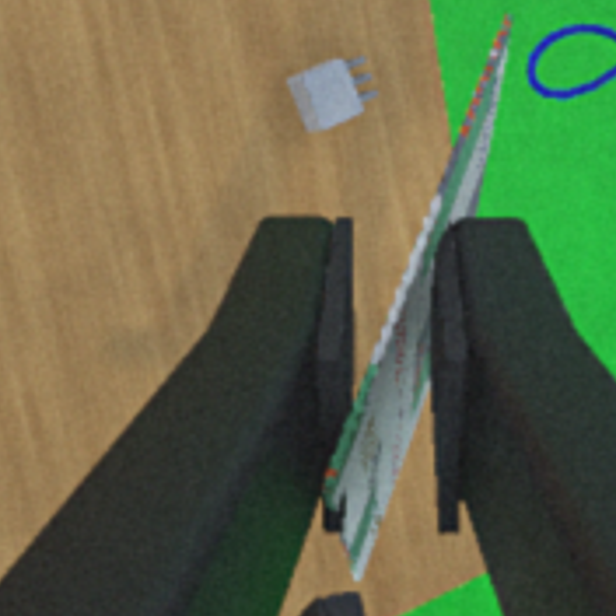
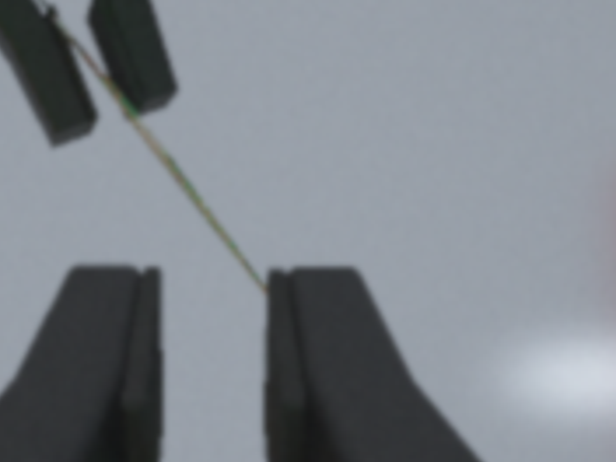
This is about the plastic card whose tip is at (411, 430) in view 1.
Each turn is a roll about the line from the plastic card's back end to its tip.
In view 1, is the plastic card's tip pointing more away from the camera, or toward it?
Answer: Away
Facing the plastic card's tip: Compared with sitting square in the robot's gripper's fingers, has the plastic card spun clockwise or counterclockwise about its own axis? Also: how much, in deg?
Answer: Counterclockwise, 20 degrees
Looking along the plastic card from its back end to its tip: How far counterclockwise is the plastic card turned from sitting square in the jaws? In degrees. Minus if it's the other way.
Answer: -20
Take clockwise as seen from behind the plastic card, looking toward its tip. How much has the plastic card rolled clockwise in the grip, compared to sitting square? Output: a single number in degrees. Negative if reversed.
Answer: 20
